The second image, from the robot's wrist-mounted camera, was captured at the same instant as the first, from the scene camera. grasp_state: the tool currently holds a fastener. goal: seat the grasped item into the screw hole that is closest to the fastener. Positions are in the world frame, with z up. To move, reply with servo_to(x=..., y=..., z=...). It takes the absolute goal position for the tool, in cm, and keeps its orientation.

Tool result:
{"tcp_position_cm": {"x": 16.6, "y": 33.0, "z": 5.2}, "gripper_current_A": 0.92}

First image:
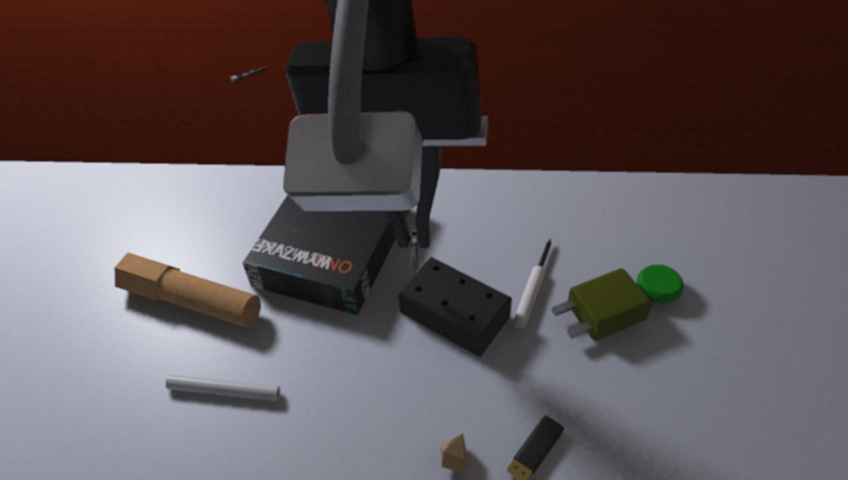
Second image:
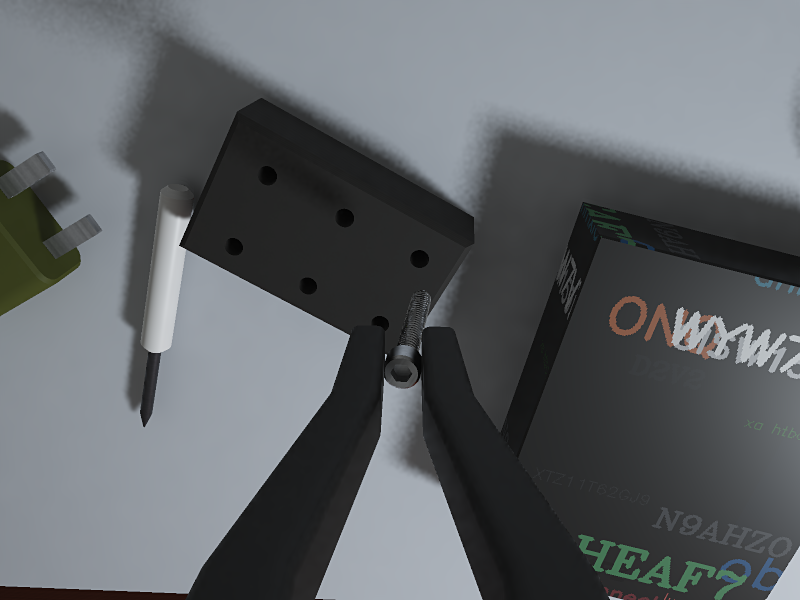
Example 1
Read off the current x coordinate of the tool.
16.6
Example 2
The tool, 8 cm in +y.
servo_to(x=16.6, y=41.0, z=5.2)
